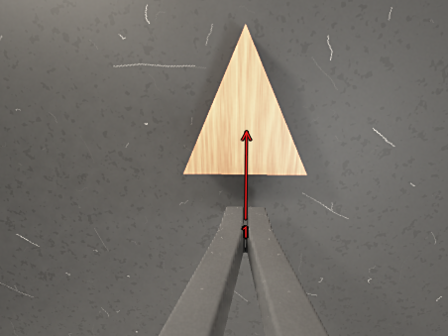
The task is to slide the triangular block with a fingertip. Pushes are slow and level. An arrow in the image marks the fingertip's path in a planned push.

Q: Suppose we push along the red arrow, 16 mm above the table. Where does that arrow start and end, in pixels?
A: From (245, 219) to (246, 131)

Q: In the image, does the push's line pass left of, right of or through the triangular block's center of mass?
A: Through it

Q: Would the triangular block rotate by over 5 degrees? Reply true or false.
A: false
